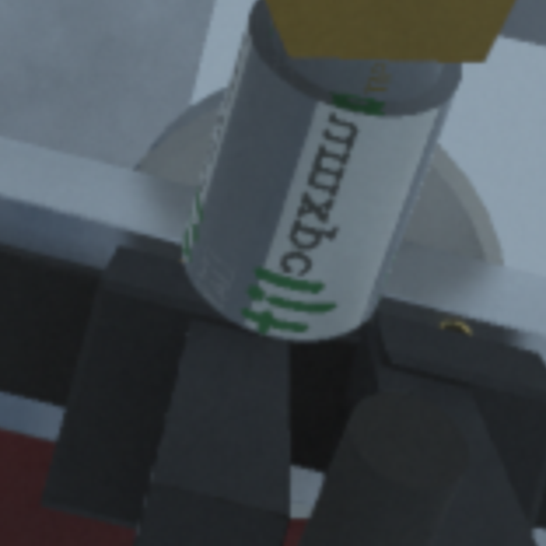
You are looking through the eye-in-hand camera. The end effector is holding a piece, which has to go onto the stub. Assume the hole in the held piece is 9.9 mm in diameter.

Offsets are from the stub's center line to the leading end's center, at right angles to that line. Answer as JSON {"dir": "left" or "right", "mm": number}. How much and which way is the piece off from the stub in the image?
{"dir": "left", "mm": 14}
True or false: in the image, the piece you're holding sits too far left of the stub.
True
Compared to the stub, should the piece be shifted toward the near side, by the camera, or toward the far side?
Toward the near side, 10 mm.
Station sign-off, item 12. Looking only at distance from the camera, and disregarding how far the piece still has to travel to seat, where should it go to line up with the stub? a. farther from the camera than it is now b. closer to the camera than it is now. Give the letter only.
b
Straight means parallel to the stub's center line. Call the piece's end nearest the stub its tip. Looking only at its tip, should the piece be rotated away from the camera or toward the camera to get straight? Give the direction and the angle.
Toward the camera, 3°
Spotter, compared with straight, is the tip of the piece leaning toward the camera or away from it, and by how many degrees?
Away from the camera, 3°
